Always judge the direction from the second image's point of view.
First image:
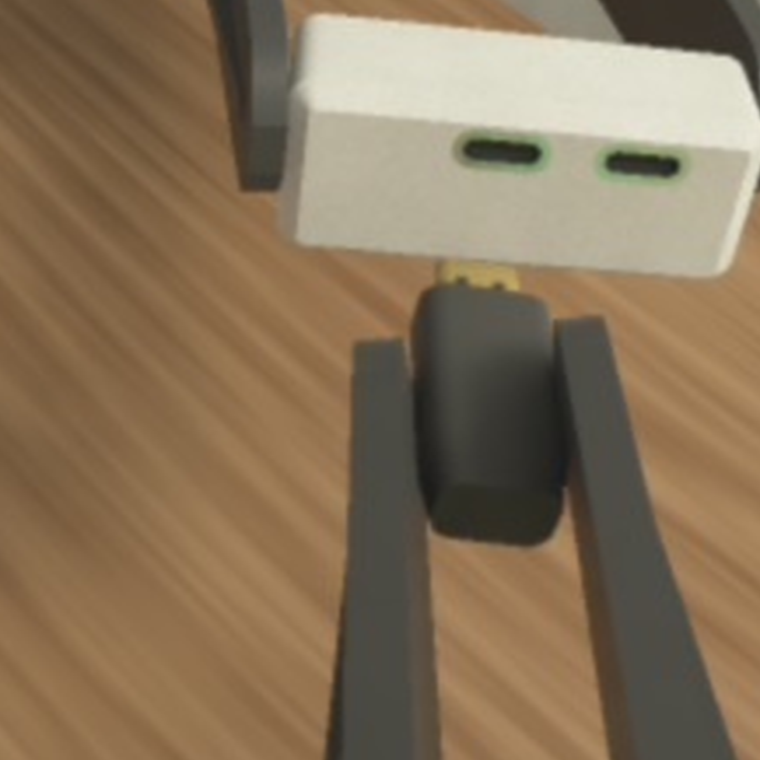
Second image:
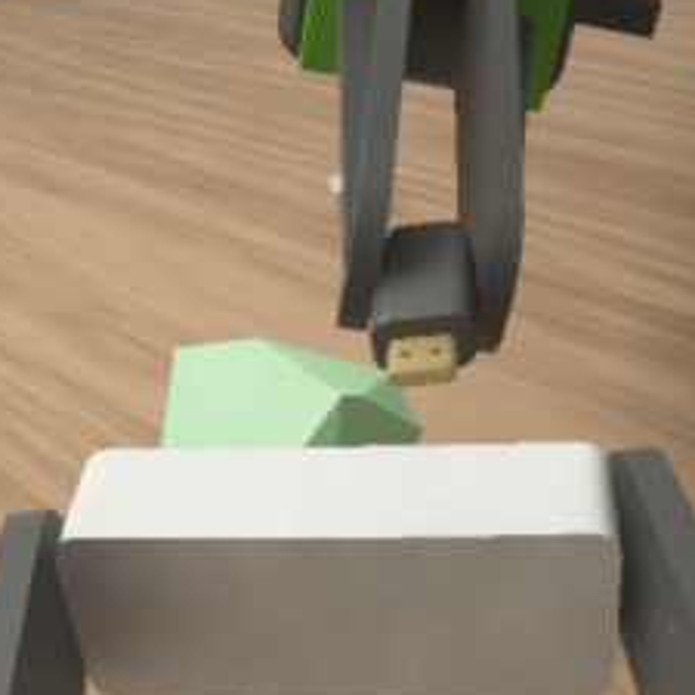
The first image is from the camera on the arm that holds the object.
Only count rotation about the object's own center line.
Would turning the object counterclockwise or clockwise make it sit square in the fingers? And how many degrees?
Clockwise, 18 degrees
